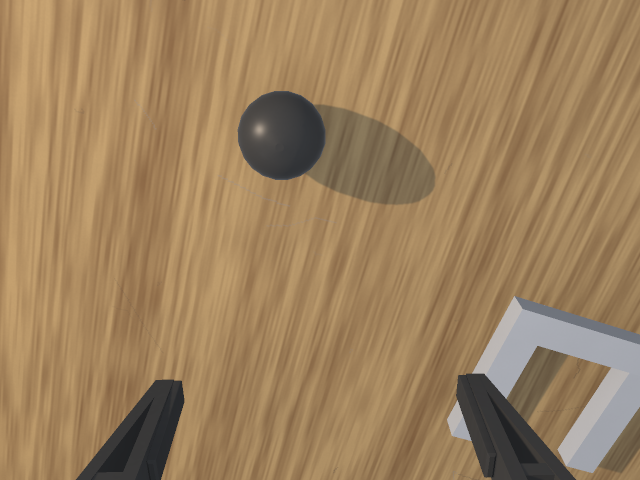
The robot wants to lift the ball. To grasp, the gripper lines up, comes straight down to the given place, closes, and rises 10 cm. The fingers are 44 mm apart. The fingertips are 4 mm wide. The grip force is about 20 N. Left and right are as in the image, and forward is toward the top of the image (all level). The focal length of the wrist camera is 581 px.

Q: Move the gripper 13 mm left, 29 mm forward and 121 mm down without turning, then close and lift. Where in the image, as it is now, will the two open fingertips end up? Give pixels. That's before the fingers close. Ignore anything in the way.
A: [209, 82] and [342, 79]

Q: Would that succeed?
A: No

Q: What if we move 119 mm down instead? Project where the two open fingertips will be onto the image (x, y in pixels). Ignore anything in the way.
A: [252, 169] and [379, 167]
